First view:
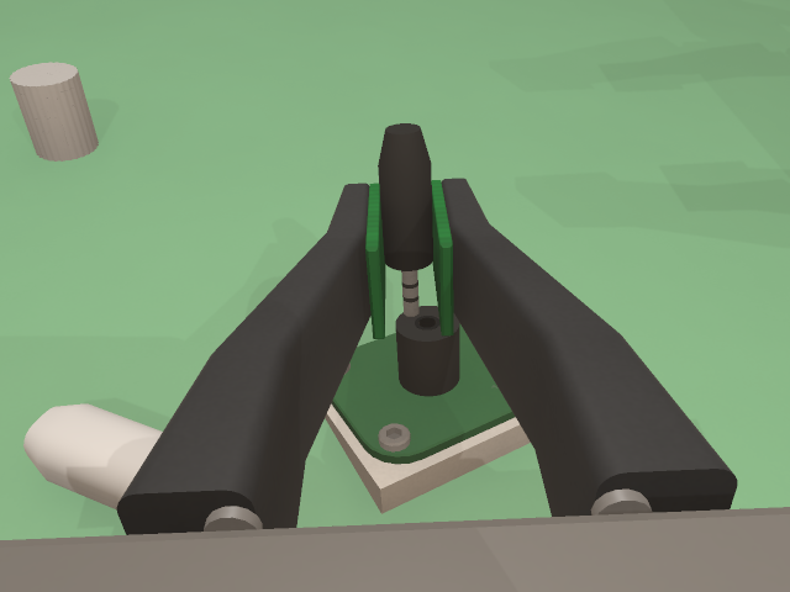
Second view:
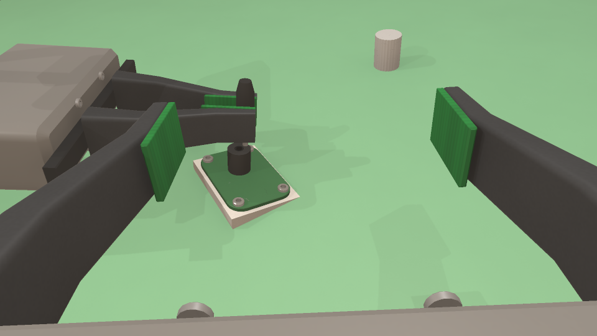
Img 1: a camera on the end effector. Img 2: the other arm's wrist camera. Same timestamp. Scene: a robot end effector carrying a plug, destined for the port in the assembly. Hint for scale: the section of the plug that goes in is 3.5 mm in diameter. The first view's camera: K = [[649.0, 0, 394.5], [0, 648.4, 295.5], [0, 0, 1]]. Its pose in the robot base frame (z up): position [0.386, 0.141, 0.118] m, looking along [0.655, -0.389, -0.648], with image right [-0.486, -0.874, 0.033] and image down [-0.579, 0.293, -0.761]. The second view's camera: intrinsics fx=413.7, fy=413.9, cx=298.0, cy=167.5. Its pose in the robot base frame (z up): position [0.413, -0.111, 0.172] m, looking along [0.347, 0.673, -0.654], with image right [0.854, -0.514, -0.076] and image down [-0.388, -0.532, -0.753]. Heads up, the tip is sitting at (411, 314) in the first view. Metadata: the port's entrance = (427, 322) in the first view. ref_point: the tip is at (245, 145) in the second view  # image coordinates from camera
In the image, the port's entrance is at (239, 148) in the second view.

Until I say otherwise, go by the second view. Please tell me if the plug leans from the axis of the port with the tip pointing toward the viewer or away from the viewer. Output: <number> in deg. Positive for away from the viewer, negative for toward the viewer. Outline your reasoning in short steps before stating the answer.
If it were straight, the plug would be seen about 57° from end-on
It's seen about 57° from end-on
Its back end leans 57 - 57 = 0°
=> 0

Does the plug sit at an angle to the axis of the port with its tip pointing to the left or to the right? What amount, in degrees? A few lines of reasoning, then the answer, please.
Tip at (245, 145)
30 mm back along its center line: (245, 100)
If it were straight, that would be at (245, 100)
The difference has a component of 0.0 px to the right
At about 1.78 px/mm, that's 0.0 / 1.78 = 0.0 mm
Its back end leans asin(0.0 / 30) = 0° that way
=> 0°

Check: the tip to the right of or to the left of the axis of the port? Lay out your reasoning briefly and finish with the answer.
Tip at (245, 145), port at (239, 148)
Gap along the axis ≈ 0.1 mm
Pushed straight in, it lands at (245, 145)
Its miss has a component of 6.3 px to the right
Scale that way ≈ 1.67 px/mm
Offset = 6.3 / 1.67 = 3.8 mm
=> Right

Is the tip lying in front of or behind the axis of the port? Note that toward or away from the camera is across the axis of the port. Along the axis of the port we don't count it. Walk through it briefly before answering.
The second view: tip at (245, 145), port at (239, 148)
The first view: tip at (411, 314), port at (427, 322)
Let g be the gap along the axis, d the offset away from the second view's camera, and s the offset to the right in the second view
s ≈ 3.7 mm
In the second view it looks 1.8 mm out along the axis: 0.84 g + 0.55 d = 1.8
In the first view it looks -3.5 mm across the axis (right is positive): -0.99 d - 0.1 s = -3.5
Solving: g = 0.1 mm, d = 3.2 mm
=> Behind
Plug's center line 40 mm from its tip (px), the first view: (403, 139)
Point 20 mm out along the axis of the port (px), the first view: (424, 241)
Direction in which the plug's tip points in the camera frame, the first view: [0.05, 0.85, 0.52]
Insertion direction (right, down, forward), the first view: [0.05, 0.85, 0.52]
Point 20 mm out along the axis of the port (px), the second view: (238, 119)
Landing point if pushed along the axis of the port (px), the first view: (411, 314)
